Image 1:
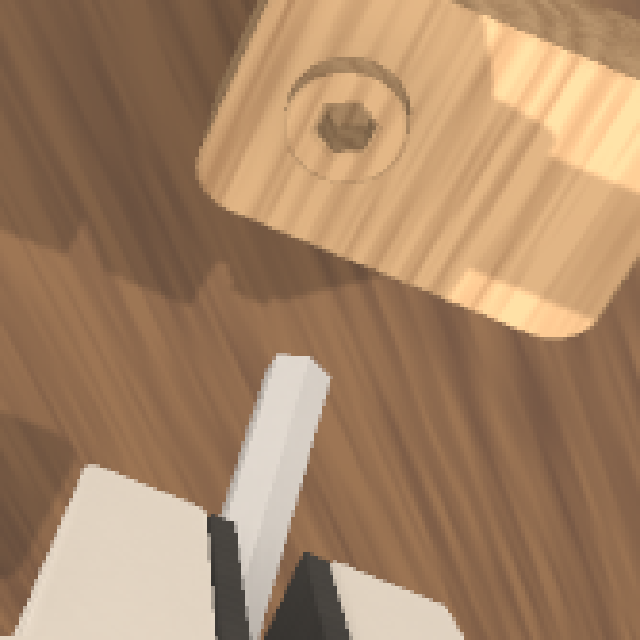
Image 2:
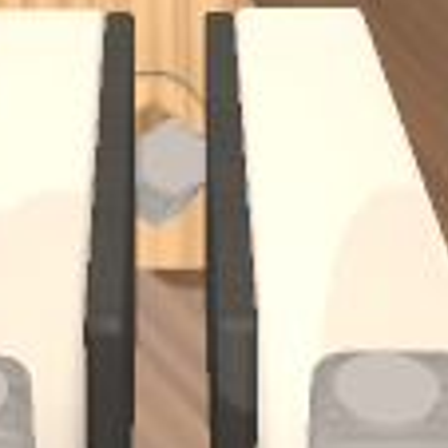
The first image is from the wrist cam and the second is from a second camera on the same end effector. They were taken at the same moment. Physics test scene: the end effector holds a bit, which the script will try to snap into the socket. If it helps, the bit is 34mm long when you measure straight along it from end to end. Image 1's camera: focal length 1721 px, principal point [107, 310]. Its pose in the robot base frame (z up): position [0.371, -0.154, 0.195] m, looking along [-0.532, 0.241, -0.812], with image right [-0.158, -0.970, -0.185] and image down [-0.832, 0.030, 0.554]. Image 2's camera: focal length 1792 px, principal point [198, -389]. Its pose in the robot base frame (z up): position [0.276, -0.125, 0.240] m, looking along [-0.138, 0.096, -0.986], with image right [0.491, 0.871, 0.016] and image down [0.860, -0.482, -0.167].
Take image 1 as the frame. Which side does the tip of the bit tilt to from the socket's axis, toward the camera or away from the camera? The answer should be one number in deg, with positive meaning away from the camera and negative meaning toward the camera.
-11.1
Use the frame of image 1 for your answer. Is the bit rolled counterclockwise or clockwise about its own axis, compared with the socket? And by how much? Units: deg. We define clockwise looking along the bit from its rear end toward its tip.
0.0°
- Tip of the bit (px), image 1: [298, 373]
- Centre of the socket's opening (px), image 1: [345, 131]
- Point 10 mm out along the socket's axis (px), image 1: [337, 183]
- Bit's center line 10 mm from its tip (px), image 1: [269, 472]
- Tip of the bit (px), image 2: [156, 195]
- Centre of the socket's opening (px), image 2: [151, 133]
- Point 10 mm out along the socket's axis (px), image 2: [150, 145]
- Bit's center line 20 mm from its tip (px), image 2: [165, 175]
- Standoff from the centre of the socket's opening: 40.0 mm
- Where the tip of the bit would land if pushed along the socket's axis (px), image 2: [159, 135]
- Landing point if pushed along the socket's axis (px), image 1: [338, 126]
